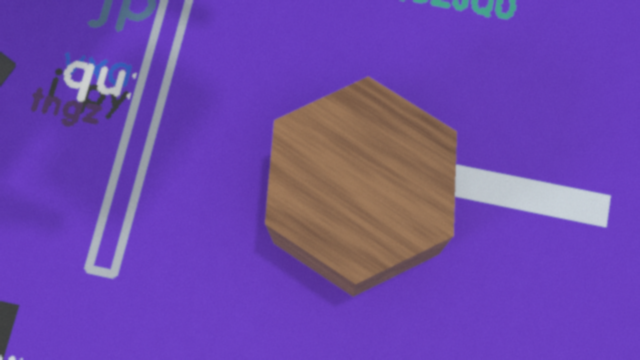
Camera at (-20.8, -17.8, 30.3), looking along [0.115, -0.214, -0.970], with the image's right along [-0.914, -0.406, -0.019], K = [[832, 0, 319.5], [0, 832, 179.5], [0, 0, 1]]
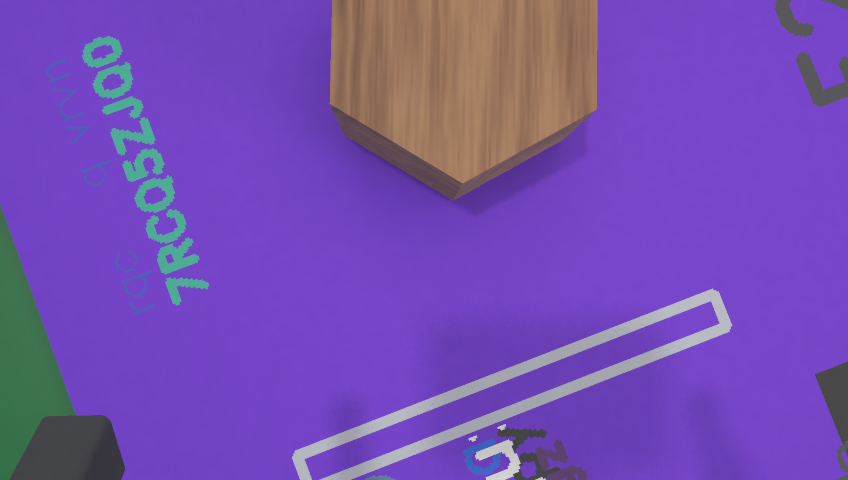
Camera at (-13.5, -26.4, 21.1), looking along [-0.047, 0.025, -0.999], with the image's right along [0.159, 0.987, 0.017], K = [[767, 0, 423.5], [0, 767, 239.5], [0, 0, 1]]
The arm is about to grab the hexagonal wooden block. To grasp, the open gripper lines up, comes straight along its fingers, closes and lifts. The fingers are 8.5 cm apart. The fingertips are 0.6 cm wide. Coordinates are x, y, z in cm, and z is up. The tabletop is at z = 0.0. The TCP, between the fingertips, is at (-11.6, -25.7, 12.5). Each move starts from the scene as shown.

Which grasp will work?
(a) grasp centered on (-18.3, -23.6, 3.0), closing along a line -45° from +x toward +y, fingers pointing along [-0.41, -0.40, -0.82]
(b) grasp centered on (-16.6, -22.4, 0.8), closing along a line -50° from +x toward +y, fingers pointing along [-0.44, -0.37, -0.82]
(a)

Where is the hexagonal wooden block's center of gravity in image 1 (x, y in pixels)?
(360, 190)

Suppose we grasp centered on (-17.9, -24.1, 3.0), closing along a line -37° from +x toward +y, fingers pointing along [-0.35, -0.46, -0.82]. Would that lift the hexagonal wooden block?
Yes.

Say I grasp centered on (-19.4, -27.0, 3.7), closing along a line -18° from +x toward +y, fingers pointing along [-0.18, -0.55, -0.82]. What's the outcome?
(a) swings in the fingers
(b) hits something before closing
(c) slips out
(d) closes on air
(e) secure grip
c

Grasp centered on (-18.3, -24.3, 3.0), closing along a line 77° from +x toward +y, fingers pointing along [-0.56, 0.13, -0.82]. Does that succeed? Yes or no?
Yes

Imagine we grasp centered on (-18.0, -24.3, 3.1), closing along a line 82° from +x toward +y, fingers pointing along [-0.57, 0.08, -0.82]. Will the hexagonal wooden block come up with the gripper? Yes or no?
Yes

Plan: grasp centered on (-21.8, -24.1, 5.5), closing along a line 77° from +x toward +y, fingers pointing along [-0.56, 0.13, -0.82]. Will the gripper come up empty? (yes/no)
yes

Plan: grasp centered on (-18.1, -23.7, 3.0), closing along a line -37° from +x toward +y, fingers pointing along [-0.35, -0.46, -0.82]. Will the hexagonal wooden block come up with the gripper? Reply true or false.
true

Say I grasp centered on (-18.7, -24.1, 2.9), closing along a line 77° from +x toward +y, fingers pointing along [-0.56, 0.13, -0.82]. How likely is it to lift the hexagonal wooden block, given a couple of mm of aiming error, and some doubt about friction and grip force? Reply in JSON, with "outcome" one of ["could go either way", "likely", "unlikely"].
{"outcome": "likely"}
